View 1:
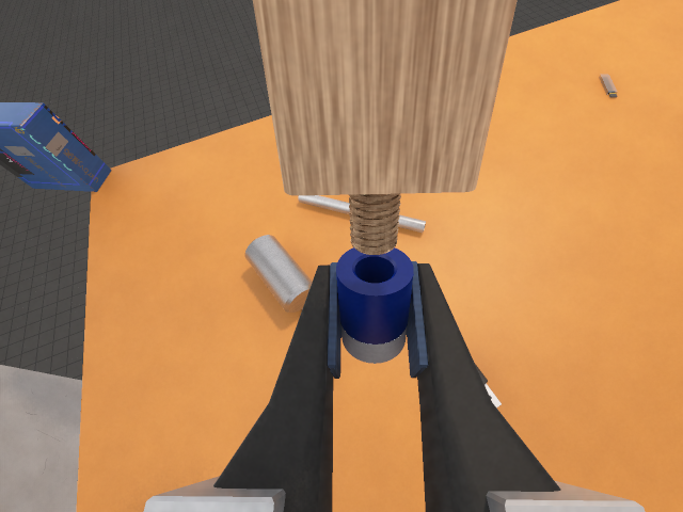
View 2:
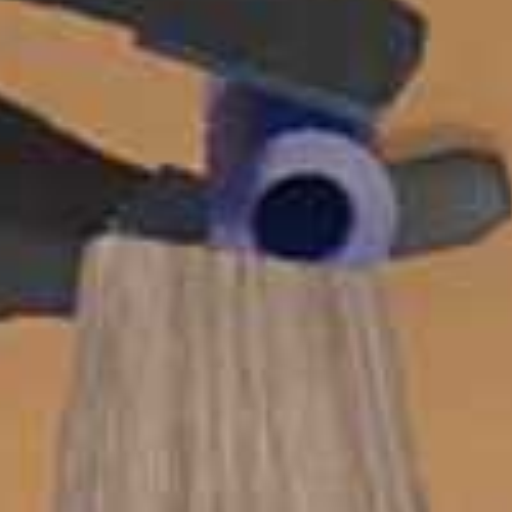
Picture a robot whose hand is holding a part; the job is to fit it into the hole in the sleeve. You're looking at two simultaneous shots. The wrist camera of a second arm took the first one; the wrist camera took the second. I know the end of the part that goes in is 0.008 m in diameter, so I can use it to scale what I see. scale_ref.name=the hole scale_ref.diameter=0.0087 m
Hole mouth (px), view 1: [374, 267]
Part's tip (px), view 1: [374, 241]
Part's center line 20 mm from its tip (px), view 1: [376, 118]
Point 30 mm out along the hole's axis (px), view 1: [376, 128]
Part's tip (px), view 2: [204, 284]
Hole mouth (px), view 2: [302, 223]
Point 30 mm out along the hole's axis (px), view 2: [333, 412]
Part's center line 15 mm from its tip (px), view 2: [211, 386]
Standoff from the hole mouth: 14.6 mm
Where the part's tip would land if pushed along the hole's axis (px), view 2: [198, 200]
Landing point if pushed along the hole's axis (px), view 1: [373, 300]
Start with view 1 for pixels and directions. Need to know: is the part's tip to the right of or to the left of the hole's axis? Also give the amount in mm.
0.2 mm left
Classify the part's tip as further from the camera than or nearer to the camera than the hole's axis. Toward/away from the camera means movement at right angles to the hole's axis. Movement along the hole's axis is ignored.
Nearer
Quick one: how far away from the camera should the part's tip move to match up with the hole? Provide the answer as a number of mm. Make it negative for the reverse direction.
9.7
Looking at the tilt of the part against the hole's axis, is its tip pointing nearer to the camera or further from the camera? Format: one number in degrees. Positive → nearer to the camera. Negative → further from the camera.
0
